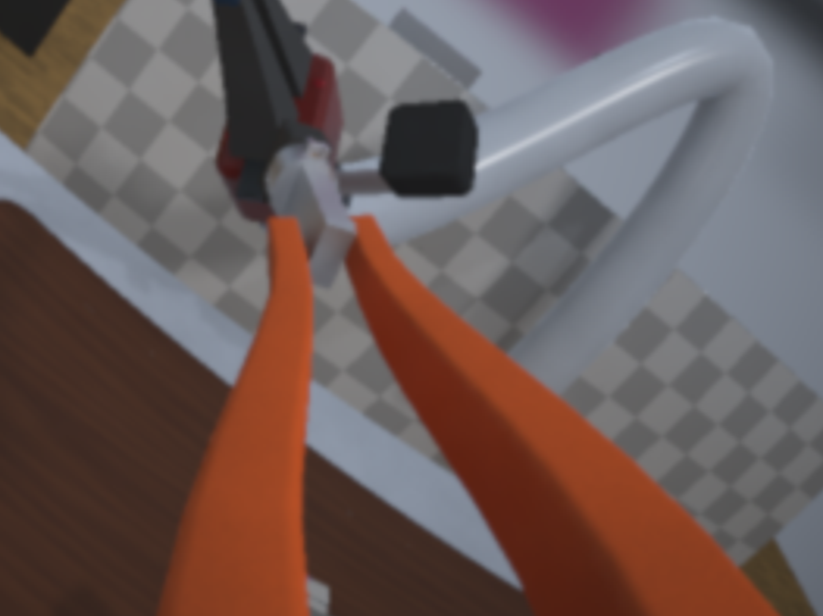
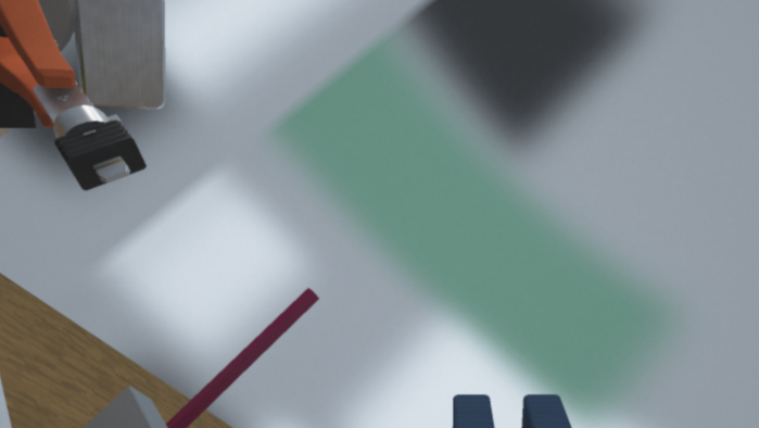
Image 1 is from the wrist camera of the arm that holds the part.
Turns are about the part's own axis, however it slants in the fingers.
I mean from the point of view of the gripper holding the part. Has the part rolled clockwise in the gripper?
Yes
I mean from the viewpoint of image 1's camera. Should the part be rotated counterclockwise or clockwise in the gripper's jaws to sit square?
Counterclockwise
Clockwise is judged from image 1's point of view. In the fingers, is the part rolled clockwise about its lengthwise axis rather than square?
Yes
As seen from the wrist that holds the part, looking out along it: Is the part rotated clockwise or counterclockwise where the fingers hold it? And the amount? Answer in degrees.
Clockwise, 20°
